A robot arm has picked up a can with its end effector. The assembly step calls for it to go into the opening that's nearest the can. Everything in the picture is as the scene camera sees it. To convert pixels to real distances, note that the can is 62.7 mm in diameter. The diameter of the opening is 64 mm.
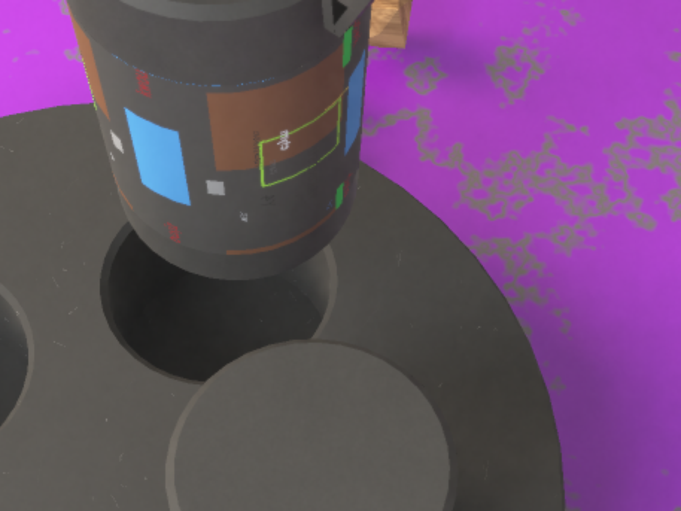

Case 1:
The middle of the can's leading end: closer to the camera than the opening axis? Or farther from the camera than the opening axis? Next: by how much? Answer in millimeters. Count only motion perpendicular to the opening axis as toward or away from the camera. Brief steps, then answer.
Bottom at [238, 176], opening at [219, 279]
Gap along the axis ≈ 38.7 mm
Pushed straight in, it lands at [246, 254]
Its miss has a component of 22.6 px farther from the camera
Scale that way ≈ 2.96 px/mm
Offset = 22.6 / 2.96 = 7.6 mm
So: Farther, 7.6 mm
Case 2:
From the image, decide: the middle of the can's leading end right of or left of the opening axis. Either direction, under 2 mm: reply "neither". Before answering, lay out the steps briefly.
Bottom at [238, 176], opening at [219, 279]
Gap along the axis ≈ 38.7 mm
Pushed straight in, it lands at [246, 254]
Its miss has a component of 29.9 px right
Scale that way ≈ 3.48 px/mm
Offset = 29.9 / 3.48 = 8.6 mm
So: Right
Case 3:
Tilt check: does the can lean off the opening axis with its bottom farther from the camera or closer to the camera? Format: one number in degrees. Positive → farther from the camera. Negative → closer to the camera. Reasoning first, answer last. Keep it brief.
Bottom at [238, 176]
50 mm back along its center line: [228, 64]
If it were straight, that would be at [226, 48]
The difference has a component of 15.1 px closer to the camera
At about 3.43 px/mm, that's 15.1 / 3.43 = 4.4 mm
Its back end leans asin(4.4 / 50) = 5° that way, so its bottom points farther from the camera
So: +5
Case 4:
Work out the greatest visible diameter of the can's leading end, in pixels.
223 px
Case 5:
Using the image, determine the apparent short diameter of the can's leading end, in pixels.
193 px
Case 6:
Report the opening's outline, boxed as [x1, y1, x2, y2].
[107, 188, 330, 378]
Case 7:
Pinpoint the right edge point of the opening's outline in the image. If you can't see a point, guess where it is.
[329, 267]
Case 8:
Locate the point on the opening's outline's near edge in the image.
[230, 378]
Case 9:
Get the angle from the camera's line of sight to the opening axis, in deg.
31°
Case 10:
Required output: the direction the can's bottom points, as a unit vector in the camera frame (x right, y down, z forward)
[-0.06, 0.38, 0.92]
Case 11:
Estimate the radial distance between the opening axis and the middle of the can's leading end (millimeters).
11.5 mm
